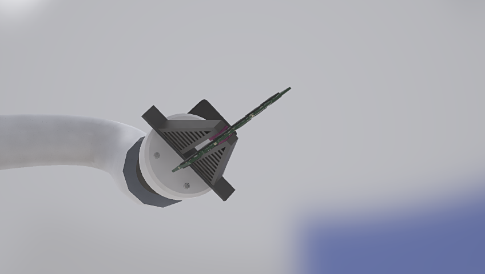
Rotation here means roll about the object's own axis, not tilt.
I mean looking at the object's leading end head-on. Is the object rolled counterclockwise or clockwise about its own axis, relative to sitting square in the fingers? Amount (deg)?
9° clockwise
